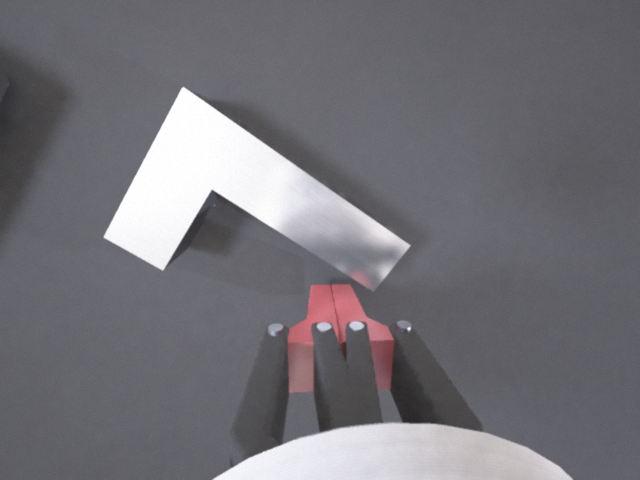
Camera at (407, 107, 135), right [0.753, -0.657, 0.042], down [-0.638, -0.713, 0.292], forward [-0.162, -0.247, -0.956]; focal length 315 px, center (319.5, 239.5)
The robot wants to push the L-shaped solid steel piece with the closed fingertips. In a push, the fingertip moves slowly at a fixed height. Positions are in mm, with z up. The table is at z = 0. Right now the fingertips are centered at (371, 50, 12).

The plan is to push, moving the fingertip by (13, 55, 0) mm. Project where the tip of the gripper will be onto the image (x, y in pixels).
(263, 189)

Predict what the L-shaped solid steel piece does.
It slides, and turns counterclockwise by about 30° (seen from above).

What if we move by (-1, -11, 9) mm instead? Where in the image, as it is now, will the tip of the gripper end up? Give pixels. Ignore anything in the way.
(347, 334)

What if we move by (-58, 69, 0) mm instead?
(116, 278)
